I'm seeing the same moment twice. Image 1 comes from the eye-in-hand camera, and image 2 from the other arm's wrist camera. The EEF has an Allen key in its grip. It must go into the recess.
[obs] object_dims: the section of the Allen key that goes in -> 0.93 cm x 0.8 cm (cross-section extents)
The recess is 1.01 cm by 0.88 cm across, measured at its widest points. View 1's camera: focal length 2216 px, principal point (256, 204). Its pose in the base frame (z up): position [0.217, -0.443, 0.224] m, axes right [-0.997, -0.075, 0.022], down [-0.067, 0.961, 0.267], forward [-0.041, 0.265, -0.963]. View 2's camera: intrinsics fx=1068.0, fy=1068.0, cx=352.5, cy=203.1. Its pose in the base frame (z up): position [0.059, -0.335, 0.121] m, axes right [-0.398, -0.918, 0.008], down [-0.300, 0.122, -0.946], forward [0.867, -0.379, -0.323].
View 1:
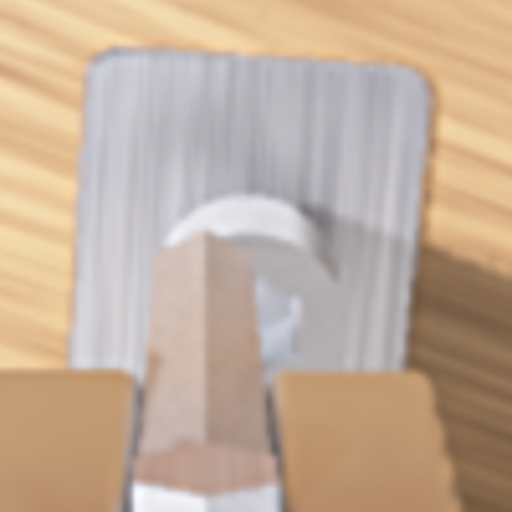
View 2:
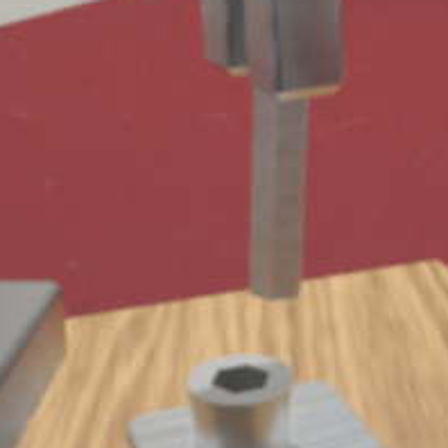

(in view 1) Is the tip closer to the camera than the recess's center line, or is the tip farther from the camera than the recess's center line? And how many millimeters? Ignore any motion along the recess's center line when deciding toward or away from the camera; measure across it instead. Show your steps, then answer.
View 1: tip at (203, 280), recess at (249, 326)
View 2: tip at (275, 292), recess at (240, 378)
Let g be the gap along the axis, d the offset away from view 1's camera, and s the offset to the right in view 1
s ≈ -3.8 mm
In view 1 it looks -4.0 mm out along the axis: 0.32 g + 0.95 d + 0.03 s = -4.0
In view 2 it looks 13.8 mm out along the axis: 0.88 g - 0.18 d - 0.43 s = 13.8
Solving: g = 12.2 mm, d = -8.2 mm
Answer: closer, 8.2 mm
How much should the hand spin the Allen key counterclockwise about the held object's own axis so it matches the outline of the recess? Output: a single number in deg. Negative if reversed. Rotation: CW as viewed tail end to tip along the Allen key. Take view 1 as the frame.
-4
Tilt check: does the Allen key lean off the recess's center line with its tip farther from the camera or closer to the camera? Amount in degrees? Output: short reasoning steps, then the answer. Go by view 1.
If it were straight, the Allen key would be seen about 17° from end-on
It's seen about 15° from end-on
Its tail end leans 17 - 15 = 2° closer to the camera, so its tip points farther from the camera
Answer: farther, 2°
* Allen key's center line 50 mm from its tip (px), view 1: (204, 490)
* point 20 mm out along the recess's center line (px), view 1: (253, 405)
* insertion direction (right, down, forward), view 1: [-0.02, -0.27, 0.96]
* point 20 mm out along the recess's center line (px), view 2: (237, 264)
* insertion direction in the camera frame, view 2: [-0.01, 0.95, 0.32]
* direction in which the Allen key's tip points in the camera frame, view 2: [-0.05, 0.95, 0.30]
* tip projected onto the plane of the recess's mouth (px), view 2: (276, 358)
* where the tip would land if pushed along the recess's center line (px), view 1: (203, 238)
